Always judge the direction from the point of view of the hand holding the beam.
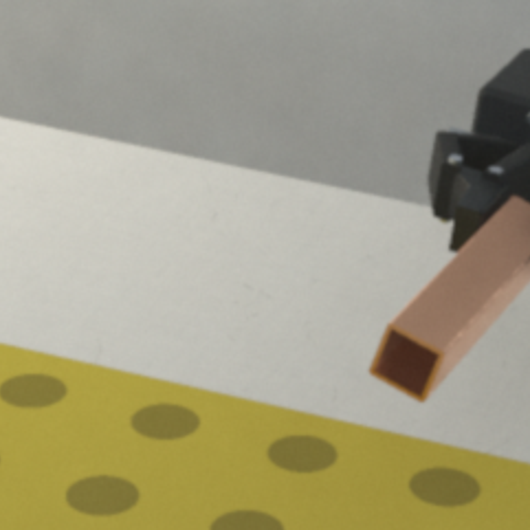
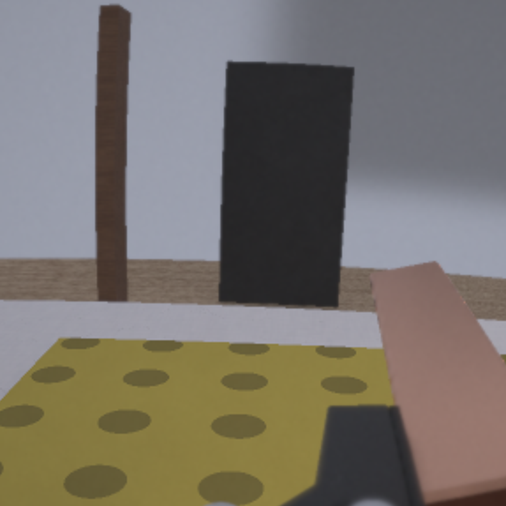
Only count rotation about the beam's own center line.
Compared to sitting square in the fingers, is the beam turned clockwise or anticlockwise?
anticlockwise
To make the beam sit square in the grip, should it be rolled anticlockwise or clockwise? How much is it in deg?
11 deg clockwise
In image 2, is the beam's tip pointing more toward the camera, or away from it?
away
